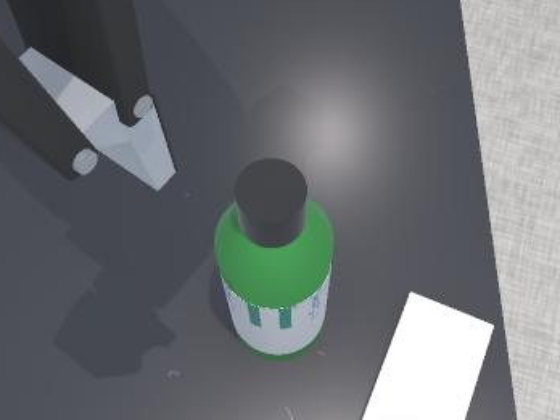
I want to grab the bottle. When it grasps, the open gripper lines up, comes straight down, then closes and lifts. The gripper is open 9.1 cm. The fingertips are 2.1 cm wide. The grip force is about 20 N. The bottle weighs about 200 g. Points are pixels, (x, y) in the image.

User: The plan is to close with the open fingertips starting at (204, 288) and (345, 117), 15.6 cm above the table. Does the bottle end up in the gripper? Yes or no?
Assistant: Yes
